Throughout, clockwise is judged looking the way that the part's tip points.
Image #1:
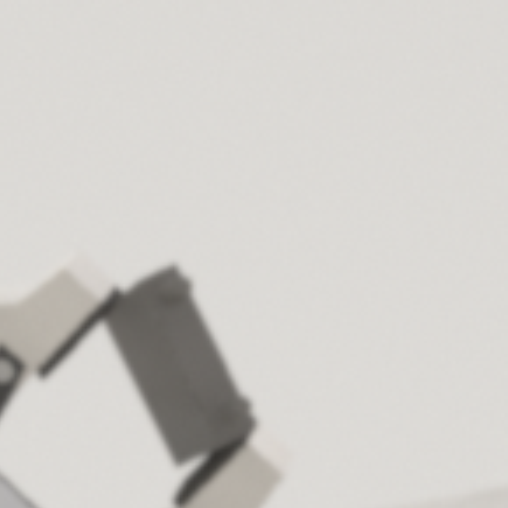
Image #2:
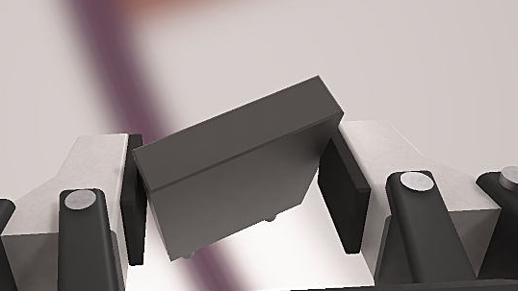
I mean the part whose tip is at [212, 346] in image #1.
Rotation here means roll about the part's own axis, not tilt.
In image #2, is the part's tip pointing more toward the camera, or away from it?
Away
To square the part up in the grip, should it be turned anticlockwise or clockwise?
Clockwise
